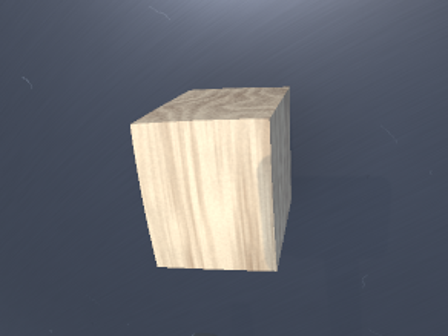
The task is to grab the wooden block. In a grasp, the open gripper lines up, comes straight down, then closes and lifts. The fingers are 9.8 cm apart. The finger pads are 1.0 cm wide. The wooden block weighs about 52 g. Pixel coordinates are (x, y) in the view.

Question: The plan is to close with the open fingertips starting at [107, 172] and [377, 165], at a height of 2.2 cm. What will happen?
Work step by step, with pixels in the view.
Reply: Way in: clear.
The fingers overlap it by 2.8 cm from their tips.
Width at the pads: 3.7 cm
Once gripped, the pads press on it head-on.
Weight: about 52 g
Center of mass: [225, 168], 0.1 cm horizontally from the middle of where it's gripped
The pads can hold that.
Answer: It's held firmly, and lifts cleanly.
